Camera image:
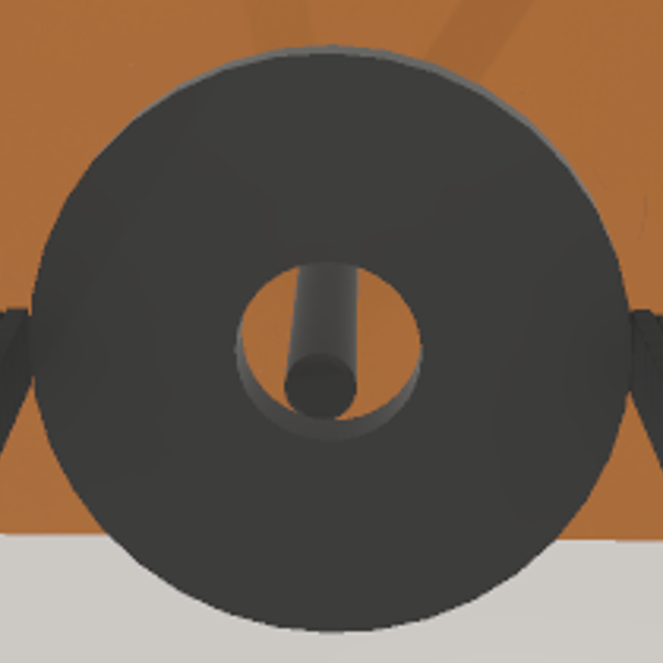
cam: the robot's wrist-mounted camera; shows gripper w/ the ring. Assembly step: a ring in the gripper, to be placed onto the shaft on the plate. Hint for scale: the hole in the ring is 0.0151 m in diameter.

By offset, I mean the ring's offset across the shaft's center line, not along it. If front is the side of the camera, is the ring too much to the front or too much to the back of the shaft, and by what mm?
Too much to the front, 8.4 mm.
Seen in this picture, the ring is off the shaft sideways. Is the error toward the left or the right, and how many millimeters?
Toward the right, 0.7 mm
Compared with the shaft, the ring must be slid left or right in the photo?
Left
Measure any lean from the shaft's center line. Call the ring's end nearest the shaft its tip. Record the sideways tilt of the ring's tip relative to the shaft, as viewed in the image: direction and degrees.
Right, 2.3°
